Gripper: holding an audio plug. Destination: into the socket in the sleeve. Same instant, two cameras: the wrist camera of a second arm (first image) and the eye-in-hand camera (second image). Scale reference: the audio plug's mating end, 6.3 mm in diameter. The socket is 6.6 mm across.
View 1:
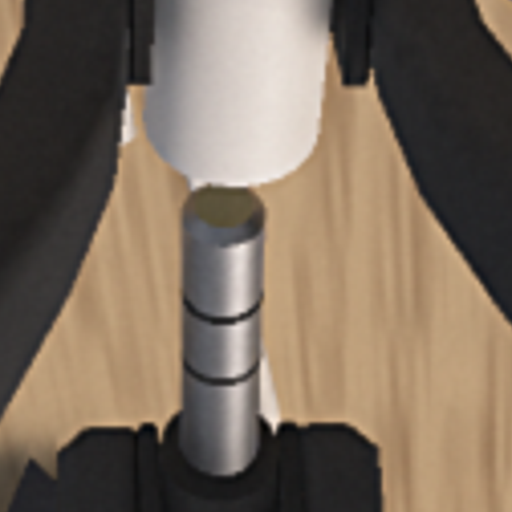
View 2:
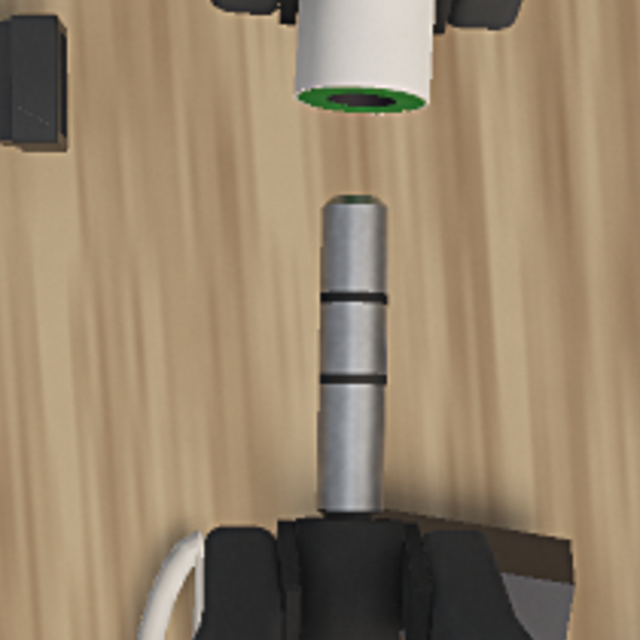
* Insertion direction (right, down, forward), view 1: [0.02, -0.80, -0.60]
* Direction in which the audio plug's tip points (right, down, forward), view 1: [-0.02, -0.79, -0.61]
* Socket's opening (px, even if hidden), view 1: (230, 119)
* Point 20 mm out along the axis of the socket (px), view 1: (216, 298)
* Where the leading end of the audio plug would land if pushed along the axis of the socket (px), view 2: (361, 100)
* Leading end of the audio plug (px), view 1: (223, 205)
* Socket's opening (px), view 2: (361, 100)
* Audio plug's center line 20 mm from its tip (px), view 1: (220, 373)
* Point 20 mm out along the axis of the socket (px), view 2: (348, 313)
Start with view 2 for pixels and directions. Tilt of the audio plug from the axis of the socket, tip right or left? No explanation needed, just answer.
Left
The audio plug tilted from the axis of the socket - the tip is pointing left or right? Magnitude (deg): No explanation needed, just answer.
2° left
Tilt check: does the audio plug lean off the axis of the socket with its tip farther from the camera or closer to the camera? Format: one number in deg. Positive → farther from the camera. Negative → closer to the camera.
0
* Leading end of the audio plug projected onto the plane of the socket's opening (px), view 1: (230, 119)
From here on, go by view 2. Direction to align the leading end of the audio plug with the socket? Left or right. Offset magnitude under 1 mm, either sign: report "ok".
ok
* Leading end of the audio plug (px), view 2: (355, 198)
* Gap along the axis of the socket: 9.2 mm
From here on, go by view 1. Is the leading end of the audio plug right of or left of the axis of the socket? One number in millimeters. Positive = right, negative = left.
0.0
